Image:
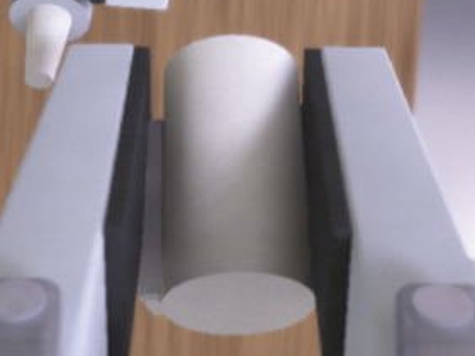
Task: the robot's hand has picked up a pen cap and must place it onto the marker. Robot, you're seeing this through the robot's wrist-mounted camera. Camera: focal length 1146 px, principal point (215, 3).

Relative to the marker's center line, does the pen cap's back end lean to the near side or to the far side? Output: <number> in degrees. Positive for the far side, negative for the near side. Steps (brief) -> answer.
Leading end at (231, 73)
20 mm back along its center line: (235, 225)
If it were straight, that would be at (225, 220)
The difference has a component of 3.8 px to the far side
At about 4.74 px/mm, that's 3.8 / 4.74 = 0.8 mm
Its back end leans asin(0.8 / 20) = 2° that way, so its leading end points to the near side
=> 2
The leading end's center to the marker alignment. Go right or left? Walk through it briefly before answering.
Leading end at (231, 73), marker at (38, 80)
Gap along the axis ≈ 1.9 mm
Pushed straight on, it lands at (231, 60)
Its miss has a component of 189.6 px right
Scale that way ≈ 8.18 px/mm
Offset = 189.6 / 8.18 = 23.2 mm
=> left
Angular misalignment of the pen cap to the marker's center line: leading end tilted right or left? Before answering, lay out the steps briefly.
Leading end at (231, 73)
20 mm back along its center line: (235, 225)
If it were straight, that would be at (225, 220)
The difference has a component of 11.3 px right
At about 9.18 px/mm, that's 11.3 / 9.18 = 1.2 mm
Its back end leans asin(1.2 / 20) = 3° that way, so its leading end points left
=> left
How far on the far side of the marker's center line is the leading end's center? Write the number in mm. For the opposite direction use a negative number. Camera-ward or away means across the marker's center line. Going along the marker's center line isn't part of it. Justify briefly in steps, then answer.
Leading end at (231, 73), marker at (38, 80)
Gap along the axis ≈ 1.9 mm
Pushed straight on, it lands at (231, 60)
Its miss has a component of 39.0 px to the near side
Scale that way ≈ 4.91 px/mm
Offset = 39.0 / 4.91 = 7.9 mm
=> -7.9
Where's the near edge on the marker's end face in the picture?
(38, 72)
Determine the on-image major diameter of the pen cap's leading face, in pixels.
133 px
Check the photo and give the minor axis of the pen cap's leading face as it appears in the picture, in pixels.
75 px
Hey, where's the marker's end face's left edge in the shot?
(24, 78)
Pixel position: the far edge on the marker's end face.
(38, 88)
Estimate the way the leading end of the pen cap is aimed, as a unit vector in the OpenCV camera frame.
[-0.02, -0.79, 0.61]
